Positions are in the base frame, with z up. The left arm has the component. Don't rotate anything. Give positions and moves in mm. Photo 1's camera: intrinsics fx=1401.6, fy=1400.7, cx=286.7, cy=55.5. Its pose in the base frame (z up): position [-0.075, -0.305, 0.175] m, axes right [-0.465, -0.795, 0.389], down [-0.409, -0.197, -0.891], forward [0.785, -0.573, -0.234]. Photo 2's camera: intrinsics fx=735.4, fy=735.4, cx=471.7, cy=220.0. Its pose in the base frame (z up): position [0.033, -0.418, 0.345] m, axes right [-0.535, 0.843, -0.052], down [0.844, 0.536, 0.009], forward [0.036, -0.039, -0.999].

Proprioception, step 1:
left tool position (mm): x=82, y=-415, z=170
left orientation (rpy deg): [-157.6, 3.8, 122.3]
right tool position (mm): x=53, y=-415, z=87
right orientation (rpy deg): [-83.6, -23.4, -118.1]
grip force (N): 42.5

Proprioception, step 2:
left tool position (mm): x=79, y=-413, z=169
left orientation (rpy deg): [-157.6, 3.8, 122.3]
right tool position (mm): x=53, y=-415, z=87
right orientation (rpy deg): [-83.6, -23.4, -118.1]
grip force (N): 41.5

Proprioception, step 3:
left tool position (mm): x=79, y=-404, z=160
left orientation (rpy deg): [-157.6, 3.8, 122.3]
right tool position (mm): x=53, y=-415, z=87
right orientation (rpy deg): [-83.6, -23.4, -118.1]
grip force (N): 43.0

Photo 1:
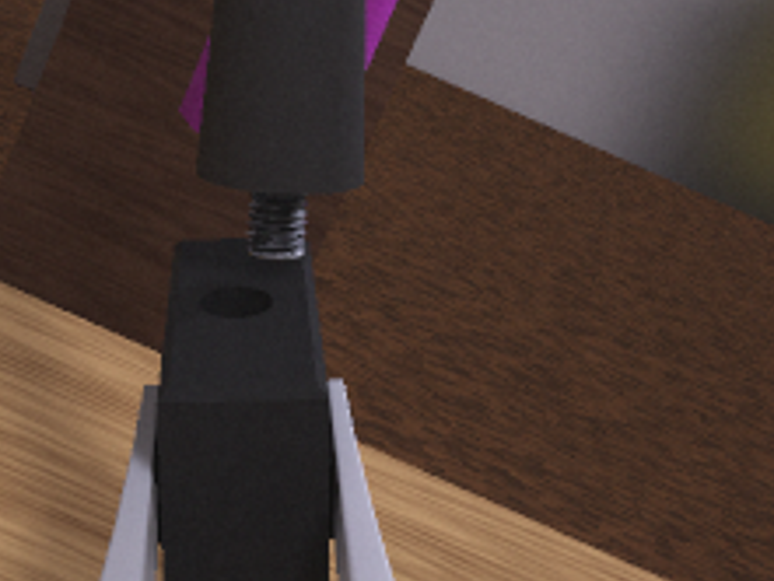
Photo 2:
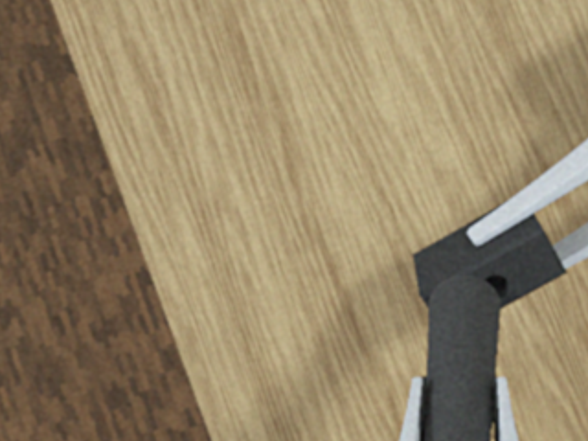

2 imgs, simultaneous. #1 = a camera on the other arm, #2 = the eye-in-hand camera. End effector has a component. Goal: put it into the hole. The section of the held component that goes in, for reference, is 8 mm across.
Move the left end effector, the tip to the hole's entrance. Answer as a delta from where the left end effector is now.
x=-6, y=7, z=-5
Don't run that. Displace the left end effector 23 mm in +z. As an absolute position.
x=79, y=-404, z=183
